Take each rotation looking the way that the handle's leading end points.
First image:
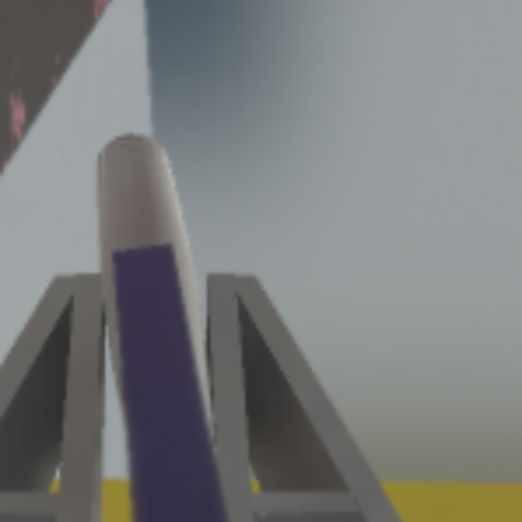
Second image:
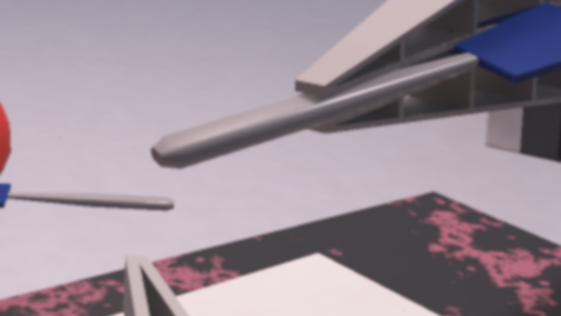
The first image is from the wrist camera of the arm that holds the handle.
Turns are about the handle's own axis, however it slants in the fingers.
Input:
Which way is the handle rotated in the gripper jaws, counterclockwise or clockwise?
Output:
Counterclockwise
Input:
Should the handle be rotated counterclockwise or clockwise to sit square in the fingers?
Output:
Clockwise
